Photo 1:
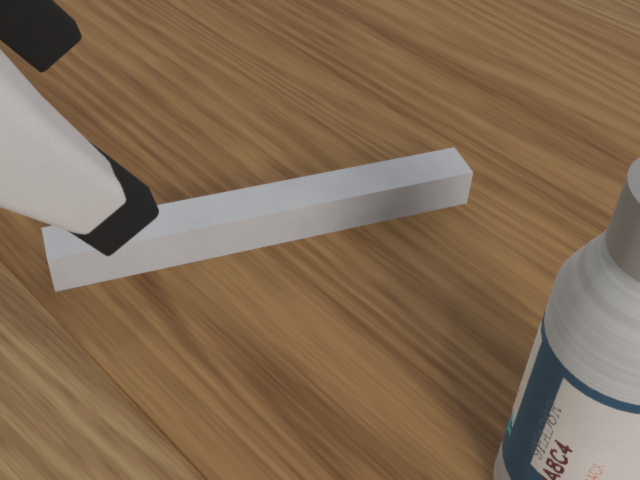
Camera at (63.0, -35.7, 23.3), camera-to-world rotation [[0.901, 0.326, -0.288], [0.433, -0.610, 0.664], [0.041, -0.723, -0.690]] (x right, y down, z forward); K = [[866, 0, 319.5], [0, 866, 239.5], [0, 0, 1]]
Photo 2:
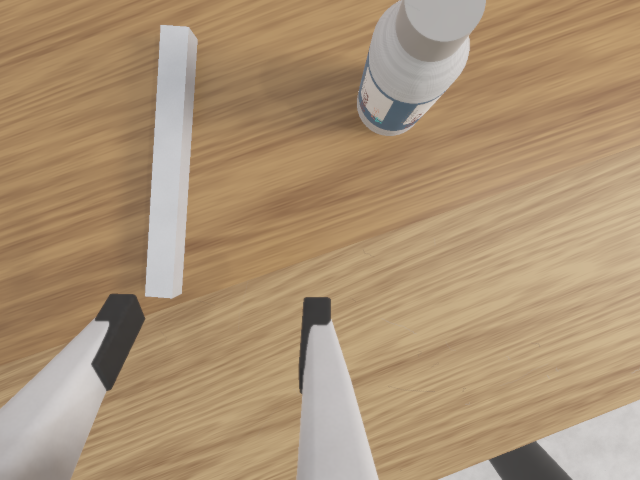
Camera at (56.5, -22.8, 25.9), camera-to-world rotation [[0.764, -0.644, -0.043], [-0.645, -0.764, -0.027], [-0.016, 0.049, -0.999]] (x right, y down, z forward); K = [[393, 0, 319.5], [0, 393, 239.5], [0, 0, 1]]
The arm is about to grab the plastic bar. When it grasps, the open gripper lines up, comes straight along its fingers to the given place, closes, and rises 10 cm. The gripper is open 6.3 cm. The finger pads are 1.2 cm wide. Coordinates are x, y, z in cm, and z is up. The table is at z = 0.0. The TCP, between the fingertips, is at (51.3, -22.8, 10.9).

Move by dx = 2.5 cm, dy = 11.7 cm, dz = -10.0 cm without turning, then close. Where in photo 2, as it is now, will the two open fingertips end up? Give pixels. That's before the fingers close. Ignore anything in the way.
(123, 105) and (222, 106)

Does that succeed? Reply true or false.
true

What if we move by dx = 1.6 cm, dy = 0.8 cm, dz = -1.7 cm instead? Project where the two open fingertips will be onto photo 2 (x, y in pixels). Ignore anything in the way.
(176, 260) and (323, 263)

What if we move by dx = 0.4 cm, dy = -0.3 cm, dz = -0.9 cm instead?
(164, 300) and (317, 302)

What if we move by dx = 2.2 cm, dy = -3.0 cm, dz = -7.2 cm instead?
(264, 293) and (374, 295)

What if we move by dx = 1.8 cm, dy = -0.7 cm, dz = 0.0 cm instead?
(188, 291) and (351, 294)

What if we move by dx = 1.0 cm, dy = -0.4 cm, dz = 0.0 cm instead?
(166, 299) and (329, 301)

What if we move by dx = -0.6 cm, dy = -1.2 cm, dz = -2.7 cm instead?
(177, 321) and (315, 324)

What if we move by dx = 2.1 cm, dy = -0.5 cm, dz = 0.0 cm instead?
(190, 283) and (353, 286)
